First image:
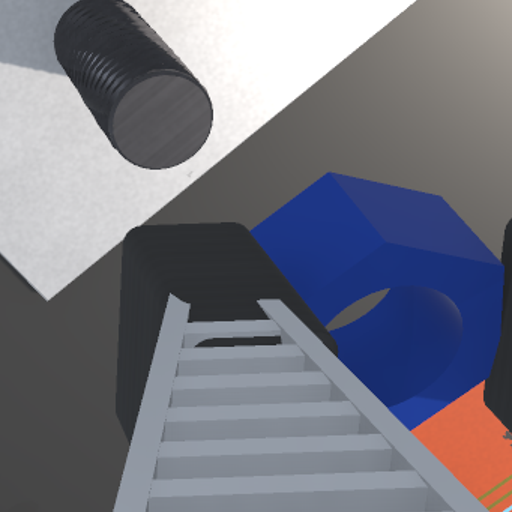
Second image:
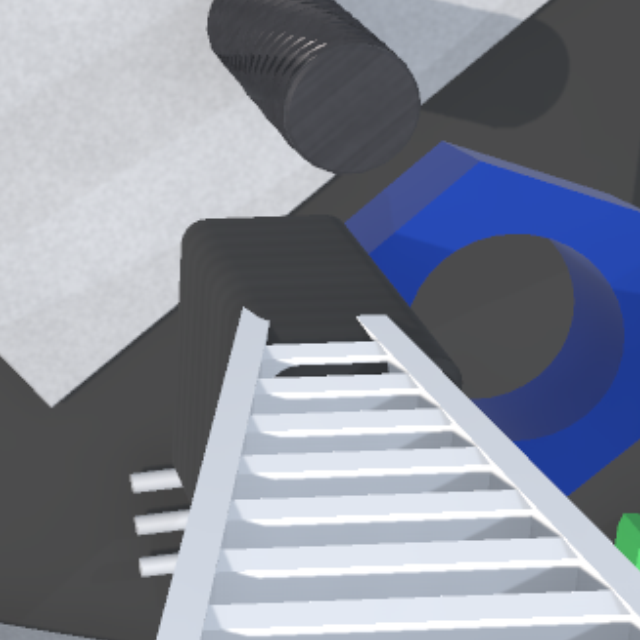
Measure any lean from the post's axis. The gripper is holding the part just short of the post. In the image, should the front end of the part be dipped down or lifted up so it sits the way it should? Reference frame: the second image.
up
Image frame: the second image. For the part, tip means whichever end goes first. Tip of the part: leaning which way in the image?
Right
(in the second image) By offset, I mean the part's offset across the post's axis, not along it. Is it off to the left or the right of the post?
left
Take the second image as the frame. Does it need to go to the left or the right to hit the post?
right
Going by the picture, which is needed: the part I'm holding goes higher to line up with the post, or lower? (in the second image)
higher
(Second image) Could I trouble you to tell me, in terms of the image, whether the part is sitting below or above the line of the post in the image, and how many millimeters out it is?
Below, 1 mm
